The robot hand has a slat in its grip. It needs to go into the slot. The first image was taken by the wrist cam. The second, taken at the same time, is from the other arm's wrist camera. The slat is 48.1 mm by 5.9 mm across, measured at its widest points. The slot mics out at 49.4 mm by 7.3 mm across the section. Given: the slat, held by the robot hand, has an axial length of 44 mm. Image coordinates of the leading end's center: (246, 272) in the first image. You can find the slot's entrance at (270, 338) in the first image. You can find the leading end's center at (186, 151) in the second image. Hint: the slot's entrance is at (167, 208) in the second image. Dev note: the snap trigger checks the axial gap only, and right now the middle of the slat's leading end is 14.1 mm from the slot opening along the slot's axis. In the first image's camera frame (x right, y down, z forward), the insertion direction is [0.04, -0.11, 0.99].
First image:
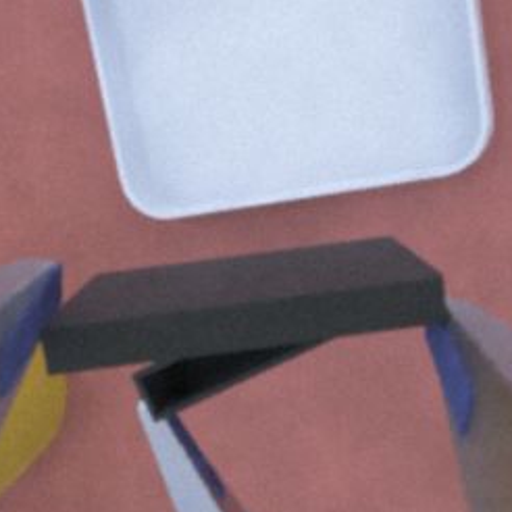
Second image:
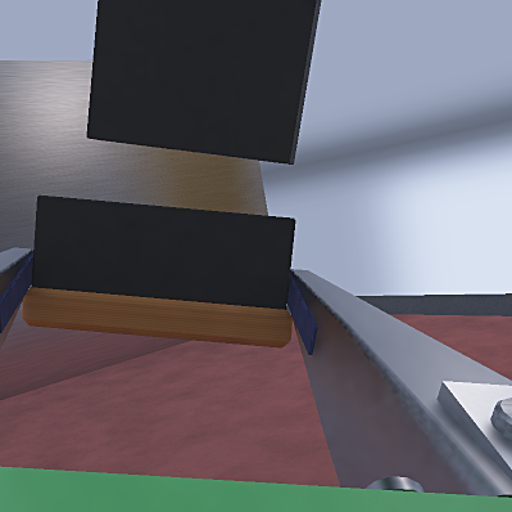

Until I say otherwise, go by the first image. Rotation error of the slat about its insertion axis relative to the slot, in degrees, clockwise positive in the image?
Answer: +19
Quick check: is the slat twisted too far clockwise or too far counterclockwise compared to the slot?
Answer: clockwise
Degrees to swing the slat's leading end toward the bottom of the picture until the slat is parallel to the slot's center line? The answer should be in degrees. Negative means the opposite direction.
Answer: 7
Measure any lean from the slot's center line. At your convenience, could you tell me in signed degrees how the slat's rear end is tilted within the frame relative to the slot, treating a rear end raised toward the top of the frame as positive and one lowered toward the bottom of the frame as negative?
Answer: -7°
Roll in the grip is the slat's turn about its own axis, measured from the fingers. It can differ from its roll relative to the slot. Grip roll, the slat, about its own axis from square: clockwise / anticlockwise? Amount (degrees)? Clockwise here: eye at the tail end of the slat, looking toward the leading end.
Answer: 13 degrees anticlockwise
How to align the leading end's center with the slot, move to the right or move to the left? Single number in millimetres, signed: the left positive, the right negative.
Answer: -2.7
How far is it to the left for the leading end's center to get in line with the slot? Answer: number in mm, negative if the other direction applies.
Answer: -2.7
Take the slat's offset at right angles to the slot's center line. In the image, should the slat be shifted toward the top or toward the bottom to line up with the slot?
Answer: Toward the bottom
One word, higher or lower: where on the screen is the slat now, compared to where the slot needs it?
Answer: higher
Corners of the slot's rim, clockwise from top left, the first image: (139, 378), (387, 260), (404, 297), (157, 414)
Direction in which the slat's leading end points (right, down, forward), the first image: [-0.06, -0.24, 0.97]
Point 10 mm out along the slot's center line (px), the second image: (171, 159)
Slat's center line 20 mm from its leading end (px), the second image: (198, 56)
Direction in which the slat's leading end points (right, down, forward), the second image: [-0.13, 0.96, 0.24]
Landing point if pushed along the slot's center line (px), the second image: (181, 213)
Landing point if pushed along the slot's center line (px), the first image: (255, 270)
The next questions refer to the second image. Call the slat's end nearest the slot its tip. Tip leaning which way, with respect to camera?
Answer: Away from the camera.
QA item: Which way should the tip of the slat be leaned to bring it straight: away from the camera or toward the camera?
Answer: The tip should be leaned 9° toward the camera.
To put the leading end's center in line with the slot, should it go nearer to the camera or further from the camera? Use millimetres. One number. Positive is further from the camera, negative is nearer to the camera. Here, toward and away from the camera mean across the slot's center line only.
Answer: -12.0
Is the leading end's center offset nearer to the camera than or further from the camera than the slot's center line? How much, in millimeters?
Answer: 12.0 mm further
